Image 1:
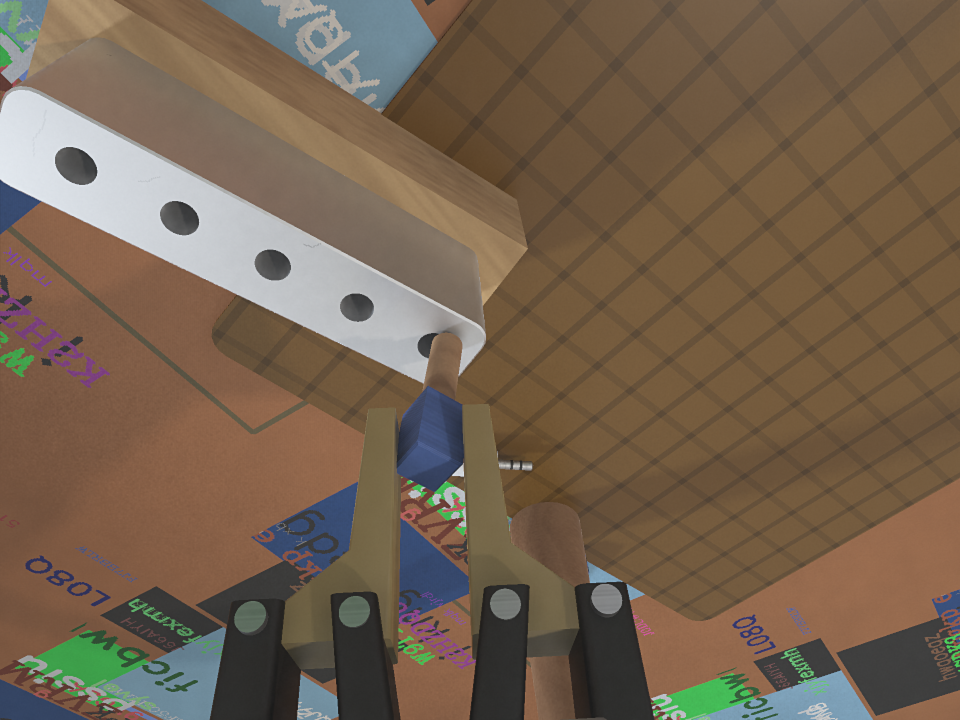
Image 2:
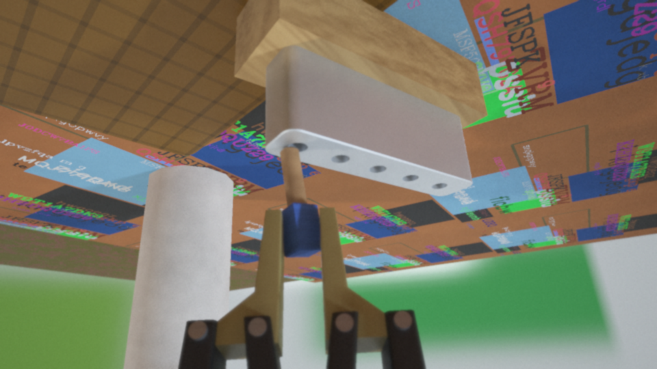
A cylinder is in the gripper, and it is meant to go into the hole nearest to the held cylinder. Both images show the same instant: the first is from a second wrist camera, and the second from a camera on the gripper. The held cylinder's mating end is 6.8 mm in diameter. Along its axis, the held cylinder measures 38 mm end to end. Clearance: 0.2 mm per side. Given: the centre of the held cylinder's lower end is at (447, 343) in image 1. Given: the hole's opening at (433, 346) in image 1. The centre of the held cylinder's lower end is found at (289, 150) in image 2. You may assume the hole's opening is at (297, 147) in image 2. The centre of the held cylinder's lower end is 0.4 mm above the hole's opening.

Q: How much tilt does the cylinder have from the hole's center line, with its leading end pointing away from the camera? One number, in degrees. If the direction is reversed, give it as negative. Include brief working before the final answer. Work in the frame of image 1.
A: If it were straight, the cylinder would be seen about 36° from end-on
It's seen about 37° from end-on
Its back end leans 37 - 36 = 1° away from the camera, so its leading end points toward the camera
=> -1

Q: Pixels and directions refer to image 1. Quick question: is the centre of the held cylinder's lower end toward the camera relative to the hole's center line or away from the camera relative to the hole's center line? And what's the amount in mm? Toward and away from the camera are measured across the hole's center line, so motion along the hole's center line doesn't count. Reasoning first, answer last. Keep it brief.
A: Image 1: leading end at (447, 343), hole at (433, 346)
Image 2: leading end at (289, 150), hole at (297, 147)
Let g be the gap along the axis, d the offset away from image 1's camera, and s the offset to the right in image 1
s ≈ 3.1 mm
In image 1 it looks -0.7 mm out along the axis: 0.59 g + 0.81 d - 0.01 s = -0.7
In image 2 it looks 0.9 mm out along the axis: 0.89 g - 0.46 d + 0.01 s = 0.9
Solving: g = 0.4 mm, d = -1.1 mm
=> 1.1 mm toward

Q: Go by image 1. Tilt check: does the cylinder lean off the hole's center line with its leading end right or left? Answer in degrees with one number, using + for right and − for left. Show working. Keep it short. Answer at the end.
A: Leading end at (447, 343)
30 mm back along its center line: (431, 438)
If it were straight, that would be at (450, 436)
The difference has a component of 19.2 px left
At about 5.36 px/mm, that's 19.2 / 5.36 = 3.6 mm
Its back end leans asin(3.6 / 30) = 7° that way, so its leading end points right
=> 7

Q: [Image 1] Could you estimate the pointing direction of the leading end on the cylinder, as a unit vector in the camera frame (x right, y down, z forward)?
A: [0.07, -0.62, 0.78]

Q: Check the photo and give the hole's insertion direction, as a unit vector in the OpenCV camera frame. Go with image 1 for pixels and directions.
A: [-0.05, -0.61, 0.79]

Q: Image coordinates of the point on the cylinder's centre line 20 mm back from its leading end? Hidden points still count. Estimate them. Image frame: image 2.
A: (296, 202)

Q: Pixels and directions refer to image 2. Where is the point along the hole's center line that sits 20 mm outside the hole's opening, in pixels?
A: (298, 200)

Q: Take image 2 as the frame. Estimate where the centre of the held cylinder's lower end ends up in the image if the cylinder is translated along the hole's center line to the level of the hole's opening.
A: (289, 149)

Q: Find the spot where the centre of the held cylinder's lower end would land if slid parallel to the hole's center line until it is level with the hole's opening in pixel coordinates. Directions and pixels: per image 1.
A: (447, 341)
